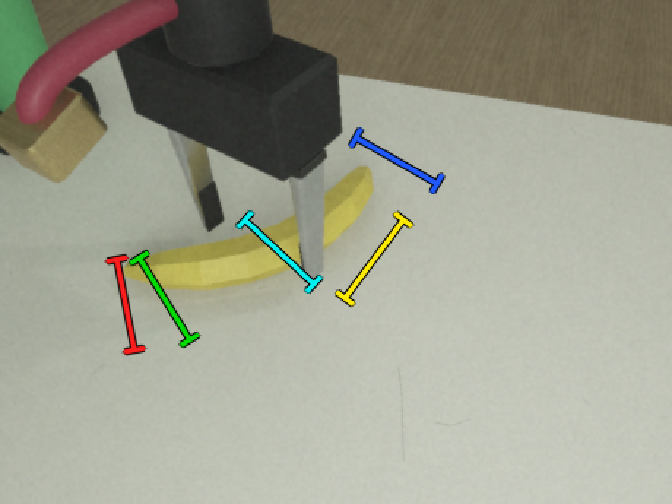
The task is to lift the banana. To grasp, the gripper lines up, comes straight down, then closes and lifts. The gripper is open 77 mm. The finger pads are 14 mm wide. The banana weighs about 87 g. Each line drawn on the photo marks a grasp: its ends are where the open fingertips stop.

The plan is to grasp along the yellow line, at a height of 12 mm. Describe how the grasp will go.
The fingers miss it, and close on air.
